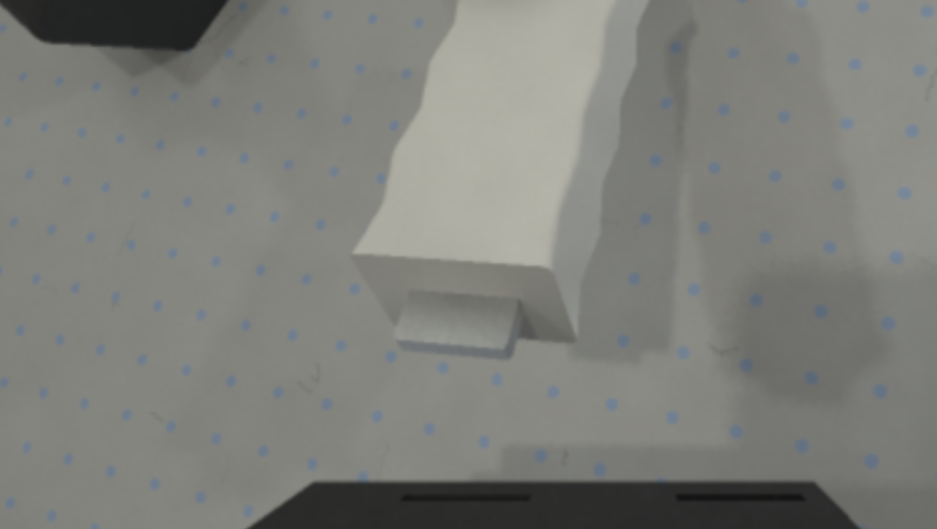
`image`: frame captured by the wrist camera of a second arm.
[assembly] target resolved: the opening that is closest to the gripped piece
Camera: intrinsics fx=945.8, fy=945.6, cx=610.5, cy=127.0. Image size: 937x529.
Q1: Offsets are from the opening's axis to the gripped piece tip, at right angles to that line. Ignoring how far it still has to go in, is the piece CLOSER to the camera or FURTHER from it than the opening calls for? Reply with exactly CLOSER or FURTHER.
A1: FURTHER
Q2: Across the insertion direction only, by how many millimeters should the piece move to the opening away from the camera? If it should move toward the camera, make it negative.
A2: -2.6 mm
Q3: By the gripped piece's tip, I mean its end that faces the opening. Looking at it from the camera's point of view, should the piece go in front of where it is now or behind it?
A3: front
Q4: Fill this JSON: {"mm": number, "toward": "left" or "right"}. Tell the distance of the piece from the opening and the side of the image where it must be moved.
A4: {"mm": 2.0, "toward": "right"}
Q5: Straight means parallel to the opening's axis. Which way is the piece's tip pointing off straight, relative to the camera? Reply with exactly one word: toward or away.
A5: toward
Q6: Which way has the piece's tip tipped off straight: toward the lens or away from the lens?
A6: Toward the lens, by 29°.
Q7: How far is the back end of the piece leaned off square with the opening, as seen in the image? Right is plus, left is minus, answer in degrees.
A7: 14°
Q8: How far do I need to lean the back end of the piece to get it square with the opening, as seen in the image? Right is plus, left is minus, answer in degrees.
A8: -14°
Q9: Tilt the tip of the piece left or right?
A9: Right
